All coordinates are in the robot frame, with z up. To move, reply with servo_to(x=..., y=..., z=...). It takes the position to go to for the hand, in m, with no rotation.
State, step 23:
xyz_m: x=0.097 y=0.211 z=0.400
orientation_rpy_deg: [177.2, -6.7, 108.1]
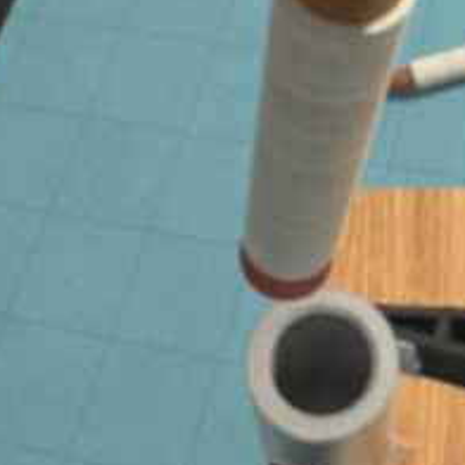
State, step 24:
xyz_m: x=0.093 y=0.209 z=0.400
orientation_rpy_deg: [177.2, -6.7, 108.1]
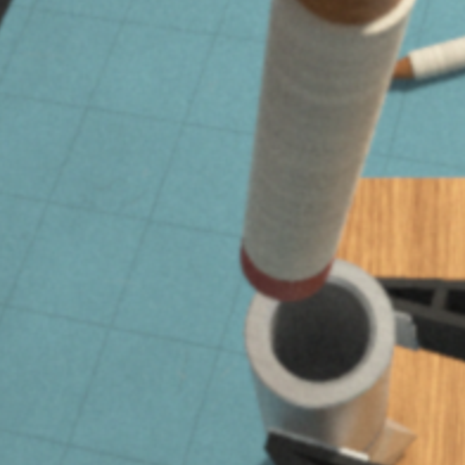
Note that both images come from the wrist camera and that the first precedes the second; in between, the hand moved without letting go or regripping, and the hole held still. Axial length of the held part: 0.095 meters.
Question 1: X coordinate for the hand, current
0.093 m

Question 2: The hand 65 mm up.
servo_to(x=0.093, y=0.209, z=0.465)
